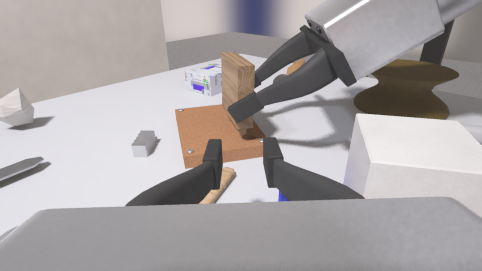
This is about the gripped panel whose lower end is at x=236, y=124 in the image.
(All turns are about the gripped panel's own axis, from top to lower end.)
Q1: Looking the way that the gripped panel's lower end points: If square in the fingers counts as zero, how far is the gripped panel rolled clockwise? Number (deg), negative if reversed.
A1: -18

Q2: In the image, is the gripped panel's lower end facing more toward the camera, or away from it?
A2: Away
